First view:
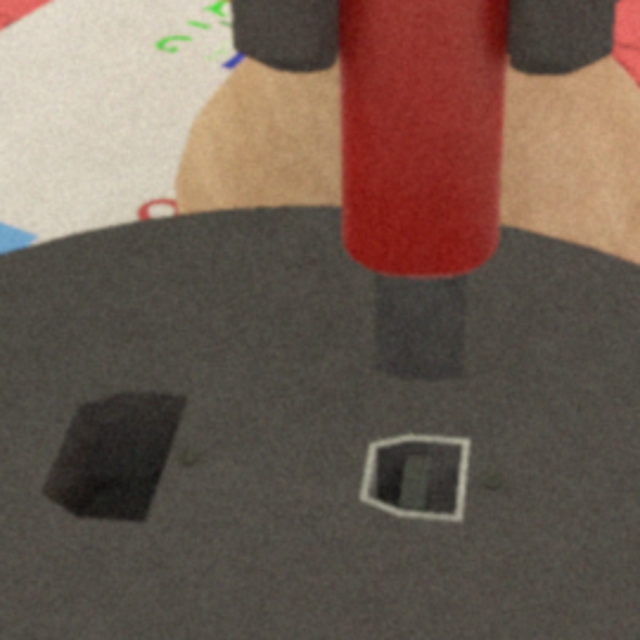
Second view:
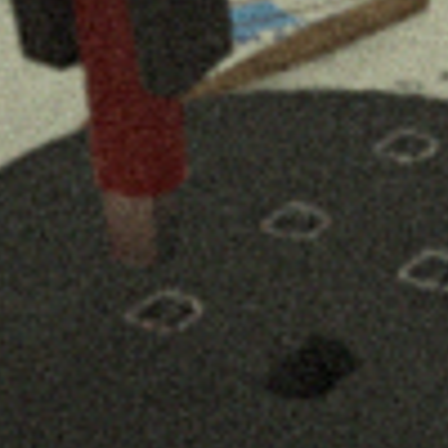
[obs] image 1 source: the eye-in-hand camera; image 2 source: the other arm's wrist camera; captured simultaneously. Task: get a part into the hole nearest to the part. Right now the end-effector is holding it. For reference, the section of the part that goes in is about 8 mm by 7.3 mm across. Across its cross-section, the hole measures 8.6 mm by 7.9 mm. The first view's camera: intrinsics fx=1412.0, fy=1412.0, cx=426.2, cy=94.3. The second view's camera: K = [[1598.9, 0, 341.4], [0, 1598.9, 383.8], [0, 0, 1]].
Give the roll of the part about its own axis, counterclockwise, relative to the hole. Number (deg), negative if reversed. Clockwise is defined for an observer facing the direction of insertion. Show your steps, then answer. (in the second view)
Across its tip, its midline runs from (127, 247) to (169, 260)
Matched to the hole, that would run from (129, 246) to (167, 261)
So it's rolled about 5° counterclockwise
=> 5

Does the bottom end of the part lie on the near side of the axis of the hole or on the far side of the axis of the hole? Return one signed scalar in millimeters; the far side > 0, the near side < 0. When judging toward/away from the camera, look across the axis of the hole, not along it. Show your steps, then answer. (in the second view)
The second view: tip at (148, 253), hole at (167, 311)
The first view: tip at (419, 350), hole at (415, 475)
Let g be the gap along the axis, d the offset away from the second view's camera, and s the offset to the right in the second view
s ≈ -2.0 mm
In the second view it looks 8.6 mm out along the axis: 0.84 g + 0.54 d = 8.6
In the first view it looks 10.3 mm out along the axis: 0.7 g - 0.56 d - 0.44 s = 10.3
Solving: g = 11.7 mm, d = -2.2 mm
=> -2.2

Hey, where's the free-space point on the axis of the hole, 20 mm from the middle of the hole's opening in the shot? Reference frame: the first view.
(417, 295)

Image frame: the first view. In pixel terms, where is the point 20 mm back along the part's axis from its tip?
(421, 153)

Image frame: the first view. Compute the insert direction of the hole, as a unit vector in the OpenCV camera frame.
[-0.01, 0.86, 0.51]

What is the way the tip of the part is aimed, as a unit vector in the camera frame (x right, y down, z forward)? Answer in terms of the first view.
[-0.01, 0.86, 0.51]

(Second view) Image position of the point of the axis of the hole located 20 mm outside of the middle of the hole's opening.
(157, 194)

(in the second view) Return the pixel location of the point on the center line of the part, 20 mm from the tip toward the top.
(136, 128)

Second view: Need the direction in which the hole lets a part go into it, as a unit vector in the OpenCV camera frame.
[0.01, 0.81, 0.58]

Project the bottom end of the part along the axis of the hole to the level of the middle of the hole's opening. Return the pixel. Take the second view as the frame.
(154, 321)

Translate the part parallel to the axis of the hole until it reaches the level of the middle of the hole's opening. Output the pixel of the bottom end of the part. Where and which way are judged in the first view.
(418, 450)
